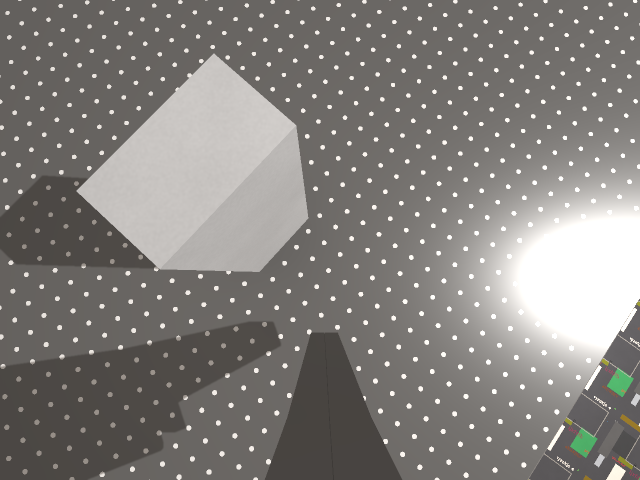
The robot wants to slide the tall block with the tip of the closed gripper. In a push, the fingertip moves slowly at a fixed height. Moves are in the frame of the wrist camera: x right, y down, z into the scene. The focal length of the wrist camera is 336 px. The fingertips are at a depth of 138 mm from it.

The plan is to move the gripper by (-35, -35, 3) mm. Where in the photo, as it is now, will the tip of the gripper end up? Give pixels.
(240, 258)

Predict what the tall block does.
It slides, and turns clockwise by about 25° (seen from above).
